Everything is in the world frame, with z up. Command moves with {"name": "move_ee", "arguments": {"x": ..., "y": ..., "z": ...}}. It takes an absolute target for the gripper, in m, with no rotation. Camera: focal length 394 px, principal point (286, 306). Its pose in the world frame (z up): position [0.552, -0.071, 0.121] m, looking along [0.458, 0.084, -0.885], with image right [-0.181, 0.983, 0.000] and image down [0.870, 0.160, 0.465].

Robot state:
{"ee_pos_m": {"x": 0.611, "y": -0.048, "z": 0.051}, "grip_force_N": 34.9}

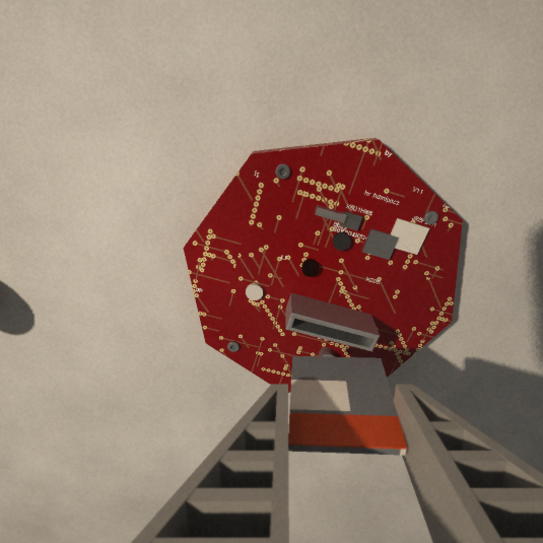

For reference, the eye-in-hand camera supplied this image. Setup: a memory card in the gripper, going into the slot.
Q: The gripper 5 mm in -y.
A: {"name": "move_ee", "arguments": {"x": 0.611, "y": -0.053, "z": 0.051}}
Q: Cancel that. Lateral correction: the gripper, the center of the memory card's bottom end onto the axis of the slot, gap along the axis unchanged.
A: {"name": "move_ee", "arguments": {"x": 0.610, "y": -0.048, "z": 0.051}}
